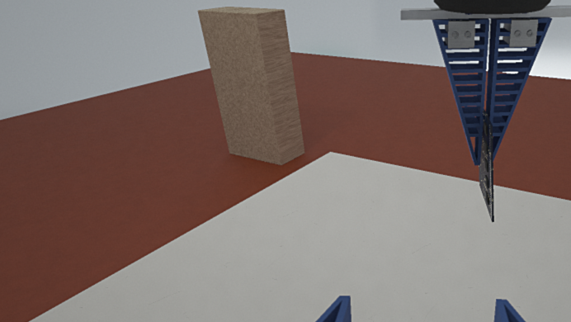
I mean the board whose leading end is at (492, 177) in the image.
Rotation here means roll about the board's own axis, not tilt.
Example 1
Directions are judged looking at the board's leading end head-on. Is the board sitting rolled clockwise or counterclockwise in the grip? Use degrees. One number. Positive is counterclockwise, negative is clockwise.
5
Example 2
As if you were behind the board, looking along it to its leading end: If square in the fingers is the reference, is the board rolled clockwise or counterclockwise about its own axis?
Clockwise
